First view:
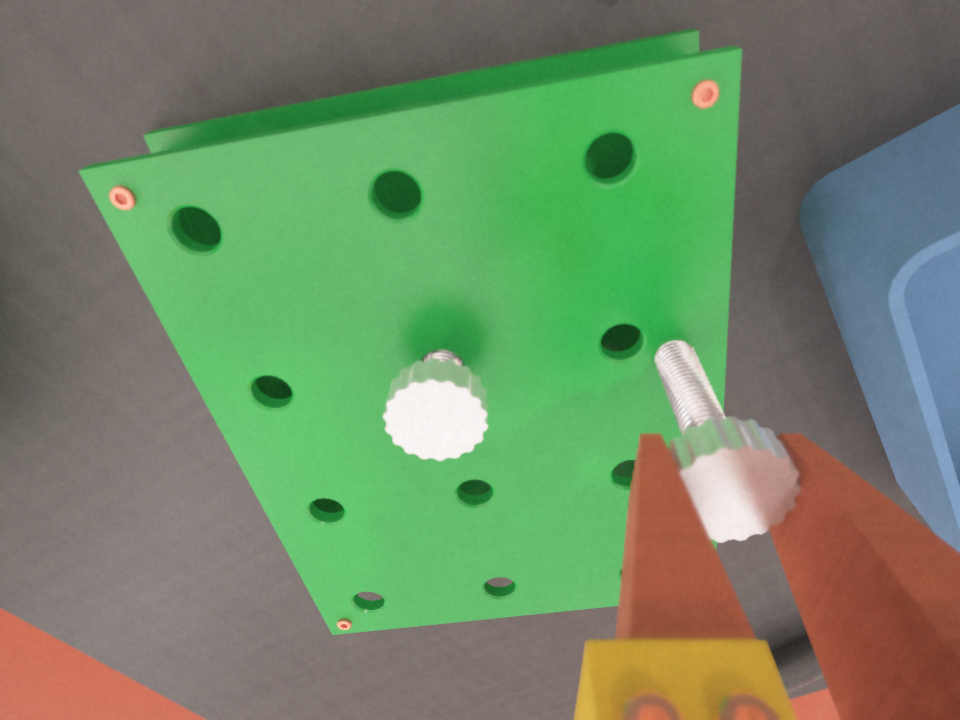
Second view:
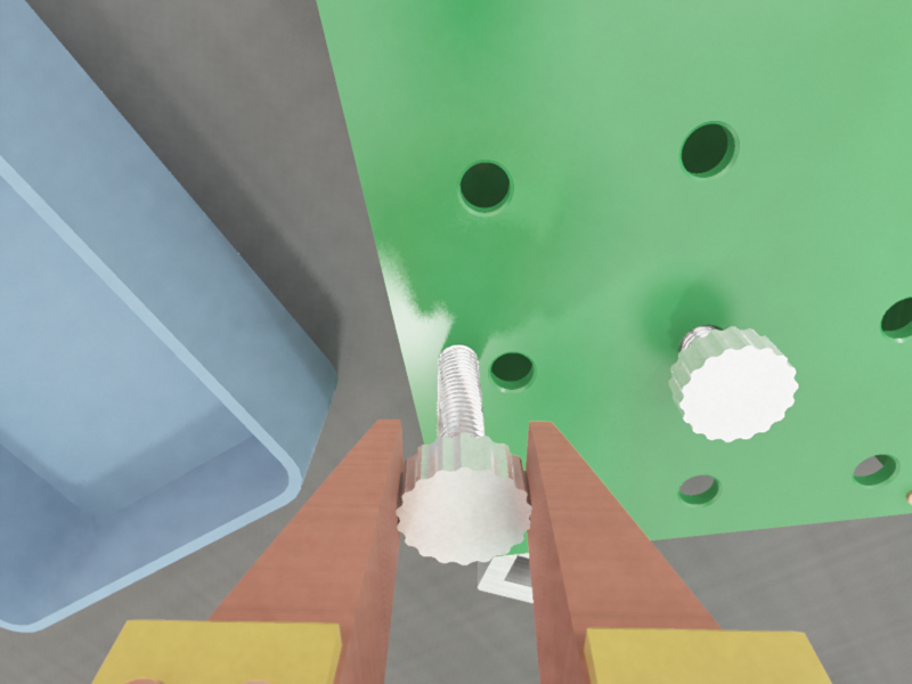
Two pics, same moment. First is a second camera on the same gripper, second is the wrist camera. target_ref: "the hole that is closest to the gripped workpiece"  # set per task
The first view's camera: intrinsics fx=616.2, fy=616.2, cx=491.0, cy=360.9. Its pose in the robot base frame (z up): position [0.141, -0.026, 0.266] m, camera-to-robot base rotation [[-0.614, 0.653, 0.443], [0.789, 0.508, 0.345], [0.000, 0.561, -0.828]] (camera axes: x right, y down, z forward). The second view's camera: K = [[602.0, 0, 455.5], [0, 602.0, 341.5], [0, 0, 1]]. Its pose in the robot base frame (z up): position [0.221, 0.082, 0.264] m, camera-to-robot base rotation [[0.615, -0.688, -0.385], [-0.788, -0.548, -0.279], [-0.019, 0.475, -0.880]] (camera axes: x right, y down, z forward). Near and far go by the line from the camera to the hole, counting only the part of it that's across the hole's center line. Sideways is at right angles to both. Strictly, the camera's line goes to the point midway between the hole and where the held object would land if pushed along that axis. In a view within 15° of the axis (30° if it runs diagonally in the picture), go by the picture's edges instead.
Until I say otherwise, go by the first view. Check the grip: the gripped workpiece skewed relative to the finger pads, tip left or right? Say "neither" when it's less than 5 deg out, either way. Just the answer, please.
neither

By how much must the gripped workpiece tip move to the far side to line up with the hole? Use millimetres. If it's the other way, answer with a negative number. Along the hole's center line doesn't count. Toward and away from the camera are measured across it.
-7.1
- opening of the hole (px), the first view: (622, 343)
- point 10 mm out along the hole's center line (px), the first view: (631, 372)
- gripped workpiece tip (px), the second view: (458, 361)
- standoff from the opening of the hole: 0.4 mm
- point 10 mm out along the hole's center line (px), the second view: (515, 401)
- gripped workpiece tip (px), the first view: (674, 356)
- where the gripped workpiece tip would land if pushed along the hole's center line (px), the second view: (458, 360)
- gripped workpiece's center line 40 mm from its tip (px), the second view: (464, 516)
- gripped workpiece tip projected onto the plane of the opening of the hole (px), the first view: (673, 355)
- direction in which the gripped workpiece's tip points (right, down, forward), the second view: [-0.02, -0.52, 0.86]
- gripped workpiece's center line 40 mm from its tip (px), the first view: (732, 494)

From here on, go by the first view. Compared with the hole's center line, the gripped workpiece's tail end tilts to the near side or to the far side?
near side

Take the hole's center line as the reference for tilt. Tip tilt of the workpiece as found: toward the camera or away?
As found, the tip is tilted 3.4° away from the camera.
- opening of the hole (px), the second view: (512, 372)

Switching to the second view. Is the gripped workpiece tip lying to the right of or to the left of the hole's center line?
left
